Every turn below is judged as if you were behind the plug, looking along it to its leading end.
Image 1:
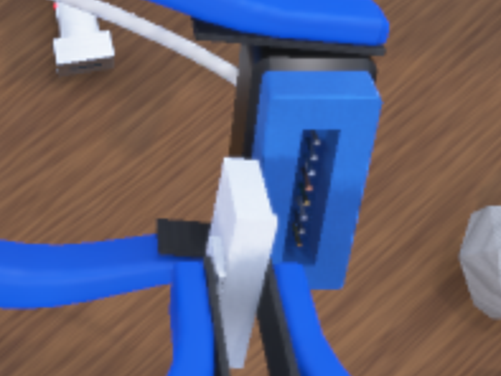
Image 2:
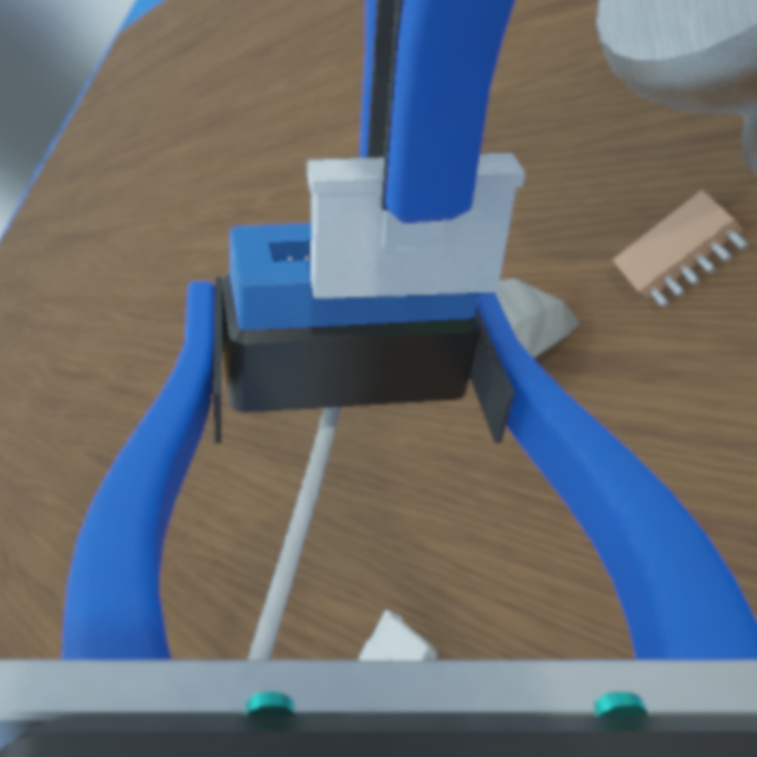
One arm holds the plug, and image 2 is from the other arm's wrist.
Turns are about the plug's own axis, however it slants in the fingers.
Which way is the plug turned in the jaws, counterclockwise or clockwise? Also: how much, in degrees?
5° clockwise
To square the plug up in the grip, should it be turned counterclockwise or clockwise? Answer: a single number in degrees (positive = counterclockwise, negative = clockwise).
5
